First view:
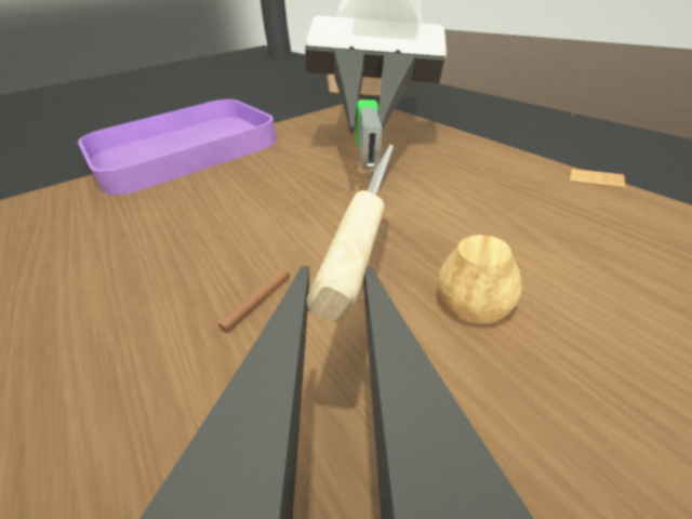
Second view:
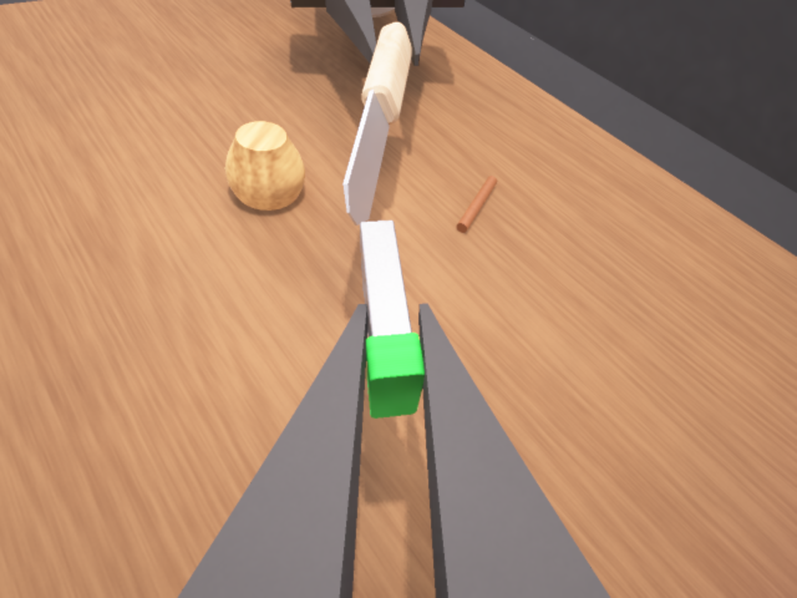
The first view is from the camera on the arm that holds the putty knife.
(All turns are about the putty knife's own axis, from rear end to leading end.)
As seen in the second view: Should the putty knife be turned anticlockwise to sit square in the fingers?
no
